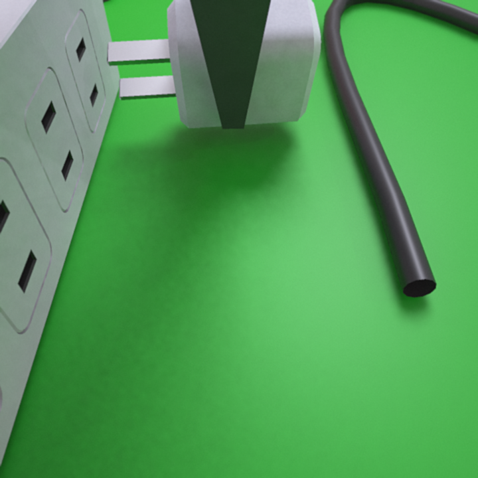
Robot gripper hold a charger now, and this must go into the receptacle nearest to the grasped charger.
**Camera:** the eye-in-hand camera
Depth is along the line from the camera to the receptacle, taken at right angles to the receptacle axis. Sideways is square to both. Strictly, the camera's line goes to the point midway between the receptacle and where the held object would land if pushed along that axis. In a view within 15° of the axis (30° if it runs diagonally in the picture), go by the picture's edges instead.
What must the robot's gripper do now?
Swing the charger's tail end 2° down in the image and 4° towards the camera, pivoting on its leading end. Roll it 19° clockwise, as seen from its tail end. Then slide it straight in.

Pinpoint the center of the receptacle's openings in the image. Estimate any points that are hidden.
(87, 73)

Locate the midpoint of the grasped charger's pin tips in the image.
(113, 72)

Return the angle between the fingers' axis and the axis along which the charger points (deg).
91°

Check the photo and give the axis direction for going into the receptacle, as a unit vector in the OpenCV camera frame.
[-1.00, 0.02, -0.01]

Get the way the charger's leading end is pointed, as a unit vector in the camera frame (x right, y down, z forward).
[-1.00, 0.08, -0.05]

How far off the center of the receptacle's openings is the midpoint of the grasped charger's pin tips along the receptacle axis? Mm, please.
6.8 mm

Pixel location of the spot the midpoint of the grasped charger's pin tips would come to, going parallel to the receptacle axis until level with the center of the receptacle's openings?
(88, 73)

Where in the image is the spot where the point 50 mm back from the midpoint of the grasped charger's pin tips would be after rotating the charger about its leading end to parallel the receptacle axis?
(302, 69)
